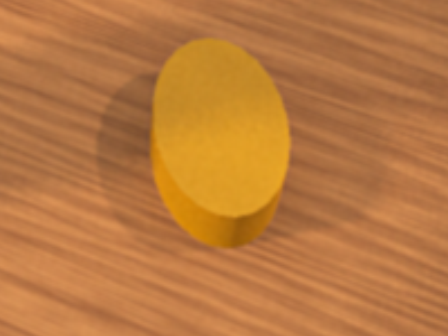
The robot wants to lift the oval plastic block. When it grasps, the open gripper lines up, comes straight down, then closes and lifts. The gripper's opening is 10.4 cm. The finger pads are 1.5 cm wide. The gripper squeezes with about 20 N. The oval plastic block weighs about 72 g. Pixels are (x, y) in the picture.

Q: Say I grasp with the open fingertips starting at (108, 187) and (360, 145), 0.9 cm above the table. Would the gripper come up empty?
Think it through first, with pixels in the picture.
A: Way in: clear.
The fingers overlap it by 1.1 cm from their tips.
Width at the pads: 5.2 cm
Once gripped, the pads press on it about 5° from head-on.
Weight: about 72 g
Center of mass: (217, 138), 1.4 cm horizontally from the middle of where it's gripped
The pads can hold that.
Answer: No
